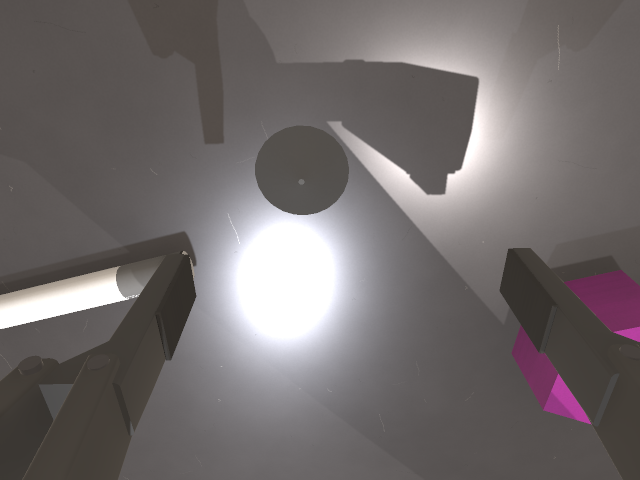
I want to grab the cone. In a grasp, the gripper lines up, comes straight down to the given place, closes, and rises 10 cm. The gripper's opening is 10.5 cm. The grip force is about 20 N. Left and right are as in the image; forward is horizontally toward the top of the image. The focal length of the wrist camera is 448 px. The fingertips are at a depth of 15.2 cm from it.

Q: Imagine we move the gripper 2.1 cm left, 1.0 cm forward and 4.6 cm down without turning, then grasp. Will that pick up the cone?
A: No.

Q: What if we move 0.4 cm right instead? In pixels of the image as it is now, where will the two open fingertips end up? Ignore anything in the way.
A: [204, 275] and [514, 269]

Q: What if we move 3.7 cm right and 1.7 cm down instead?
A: [304, 250] and [586, 245]
